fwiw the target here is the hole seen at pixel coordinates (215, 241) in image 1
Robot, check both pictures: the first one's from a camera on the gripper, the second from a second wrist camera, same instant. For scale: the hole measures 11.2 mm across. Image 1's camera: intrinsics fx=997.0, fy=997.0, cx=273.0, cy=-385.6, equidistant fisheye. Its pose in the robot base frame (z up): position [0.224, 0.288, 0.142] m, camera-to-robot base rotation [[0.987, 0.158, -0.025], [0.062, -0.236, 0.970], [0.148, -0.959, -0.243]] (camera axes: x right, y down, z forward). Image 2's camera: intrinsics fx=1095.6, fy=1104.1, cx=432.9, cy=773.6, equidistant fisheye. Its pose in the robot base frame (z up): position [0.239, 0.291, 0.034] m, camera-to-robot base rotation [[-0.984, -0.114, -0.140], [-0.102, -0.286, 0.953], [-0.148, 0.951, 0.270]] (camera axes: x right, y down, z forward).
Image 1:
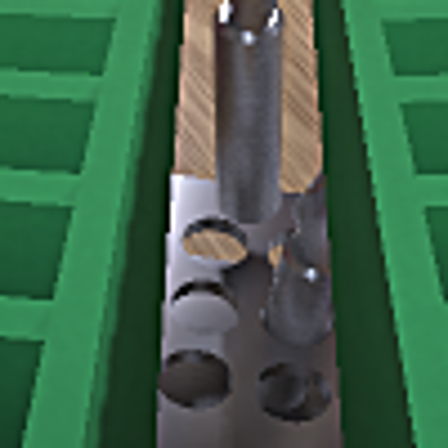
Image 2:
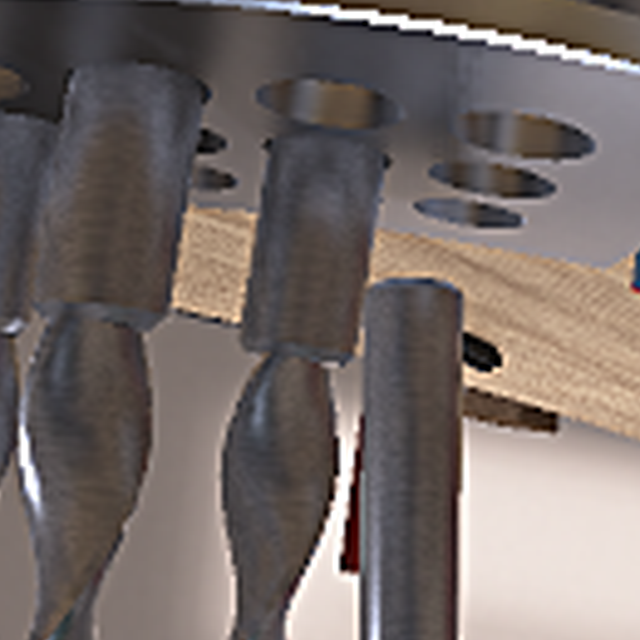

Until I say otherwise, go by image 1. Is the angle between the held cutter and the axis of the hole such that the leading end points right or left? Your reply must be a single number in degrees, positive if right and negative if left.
8
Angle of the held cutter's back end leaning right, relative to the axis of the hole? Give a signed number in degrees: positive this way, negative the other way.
-8
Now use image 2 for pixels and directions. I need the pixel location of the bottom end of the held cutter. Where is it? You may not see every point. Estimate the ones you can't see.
[413, 284]
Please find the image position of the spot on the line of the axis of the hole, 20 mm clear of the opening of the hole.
[439, 408]
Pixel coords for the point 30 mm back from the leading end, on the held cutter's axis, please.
[410, 577]
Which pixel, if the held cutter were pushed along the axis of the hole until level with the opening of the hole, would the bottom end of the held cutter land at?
[425, 212]
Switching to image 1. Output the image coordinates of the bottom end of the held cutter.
[248, 205]
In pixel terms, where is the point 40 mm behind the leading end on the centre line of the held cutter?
[248, 22]
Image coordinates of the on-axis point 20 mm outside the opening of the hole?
[230, 163]
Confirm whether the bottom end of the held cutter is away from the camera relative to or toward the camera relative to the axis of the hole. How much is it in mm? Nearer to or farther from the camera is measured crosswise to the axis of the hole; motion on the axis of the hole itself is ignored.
away, 3.0 mm
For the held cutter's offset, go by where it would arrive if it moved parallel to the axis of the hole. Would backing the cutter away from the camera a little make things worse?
Yes
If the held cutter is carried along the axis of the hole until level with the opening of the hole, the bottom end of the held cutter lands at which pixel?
[242, 233]
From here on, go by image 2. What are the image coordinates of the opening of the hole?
[469, 214]
